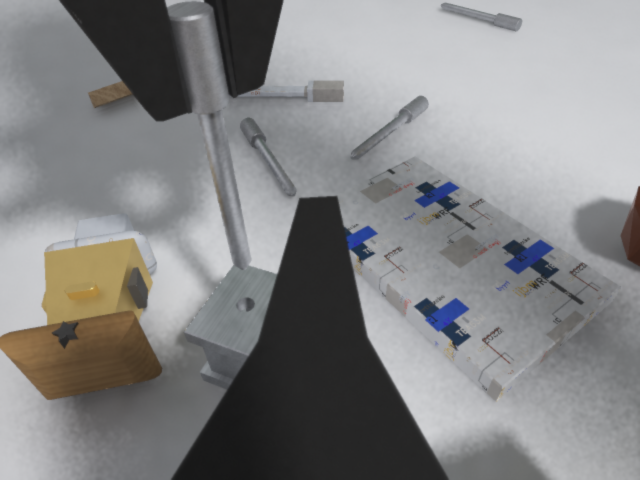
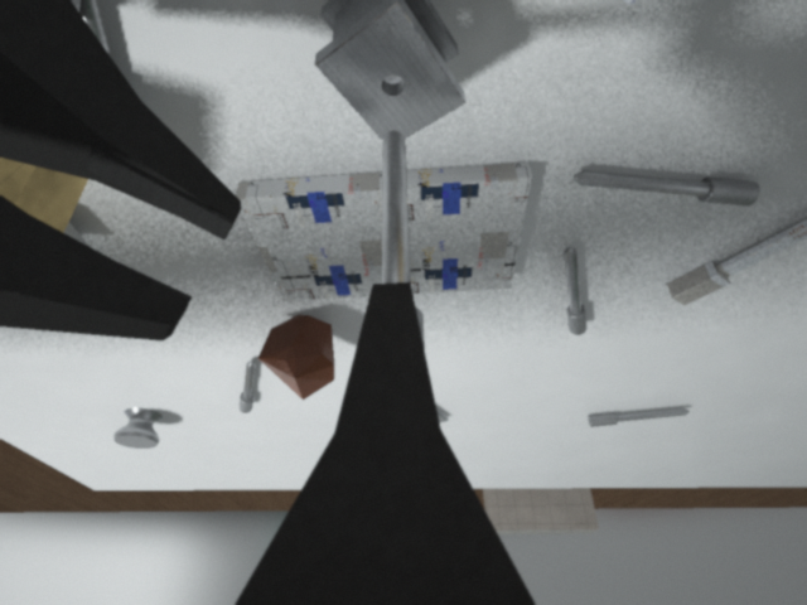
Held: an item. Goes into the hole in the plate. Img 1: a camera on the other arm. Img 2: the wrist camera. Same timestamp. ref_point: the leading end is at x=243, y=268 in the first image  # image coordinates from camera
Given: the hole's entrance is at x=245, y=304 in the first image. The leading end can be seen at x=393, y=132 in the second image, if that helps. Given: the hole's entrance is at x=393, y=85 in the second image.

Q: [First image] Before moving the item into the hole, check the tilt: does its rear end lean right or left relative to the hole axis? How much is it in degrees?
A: 0 degrees
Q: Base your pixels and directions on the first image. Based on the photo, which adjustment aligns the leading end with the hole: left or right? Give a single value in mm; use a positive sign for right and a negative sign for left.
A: -2.0
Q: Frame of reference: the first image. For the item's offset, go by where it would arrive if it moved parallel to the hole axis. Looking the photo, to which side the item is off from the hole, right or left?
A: Right
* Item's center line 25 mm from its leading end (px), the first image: x=230, y=205
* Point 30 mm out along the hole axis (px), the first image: x=230, y=239
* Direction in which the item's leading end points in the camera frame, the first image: [0.03, 0.71, 0.70]
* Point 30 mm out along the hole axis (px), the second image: x=394, y=161
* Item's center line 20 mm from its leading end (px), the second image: x=394, y=188
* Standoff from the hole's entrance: 16.8 mm
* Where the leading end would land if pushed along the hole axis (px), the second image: x=392, y=92
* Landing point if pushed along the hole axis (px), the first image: x=251, y=302
